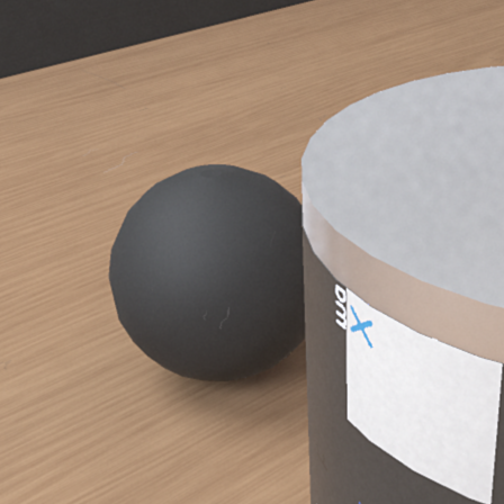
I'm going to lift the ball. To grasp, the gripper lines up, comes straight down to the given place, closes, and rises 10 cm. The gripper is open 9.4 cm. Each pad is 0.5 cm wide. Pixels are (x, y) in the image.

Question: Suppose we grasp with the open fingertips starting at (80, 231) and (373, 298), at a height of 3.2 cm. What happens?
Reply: It's held firmly, and lifts cleanly.
